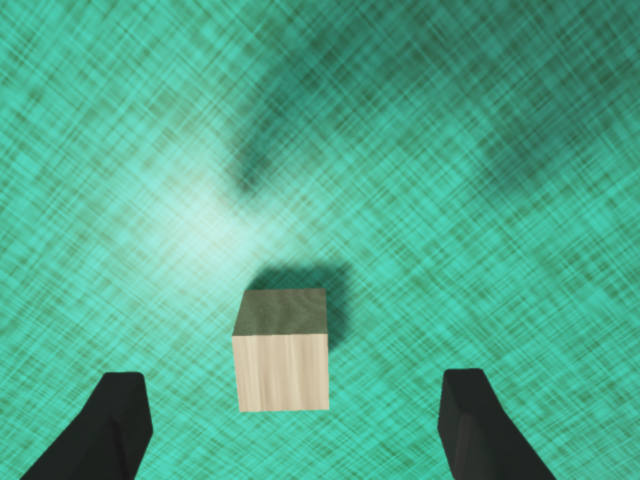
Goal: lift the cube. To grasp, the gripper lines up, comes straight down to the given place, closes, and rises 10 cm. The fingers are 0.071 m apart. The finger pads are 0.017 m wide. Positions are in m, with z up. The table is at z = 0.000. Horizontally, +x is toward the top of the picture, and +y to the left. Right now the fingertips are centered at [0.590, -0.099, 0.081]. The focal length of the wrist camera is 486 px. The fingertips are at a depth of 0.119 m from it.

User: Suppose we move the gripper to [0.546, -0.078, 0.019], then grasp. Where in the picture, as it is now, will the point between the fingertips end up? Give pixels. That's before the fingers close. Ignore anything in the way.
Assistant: [250, 382]

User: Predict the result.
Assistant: It's held firmly, and lifts cleanly.

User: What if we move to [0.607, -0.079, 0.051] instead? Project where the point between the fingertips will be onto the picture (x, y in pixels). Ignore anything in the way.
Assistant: [226, 281]

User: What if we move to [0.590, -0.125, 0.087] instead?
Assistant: [405, 418]

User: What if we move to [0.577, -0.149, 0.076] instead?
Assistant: [485, 426]

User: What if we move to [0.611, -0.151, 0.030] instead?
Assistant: [458, 240]

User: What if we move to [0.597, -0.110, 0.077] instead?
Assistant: [339, 366]

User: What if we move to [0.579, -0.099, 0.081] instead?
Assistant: [295, 434]
